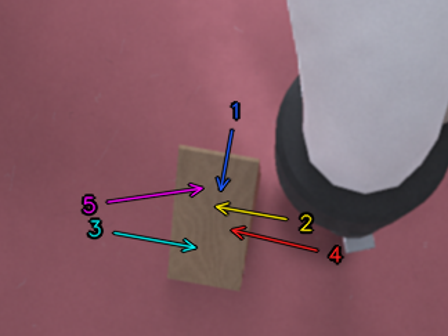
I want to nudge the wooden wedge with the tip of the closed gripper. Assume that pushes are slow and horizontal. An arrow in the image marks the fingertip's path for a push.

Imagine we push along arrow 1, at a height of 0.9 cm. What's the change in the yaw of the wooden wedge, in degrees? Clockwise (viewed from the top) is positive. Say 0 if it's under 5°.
0

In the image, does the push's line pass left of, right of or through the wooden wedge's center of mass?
Through it

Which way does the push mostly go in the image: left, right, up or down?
down

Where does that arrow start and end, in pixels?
From (232, 130) to (220, 189)
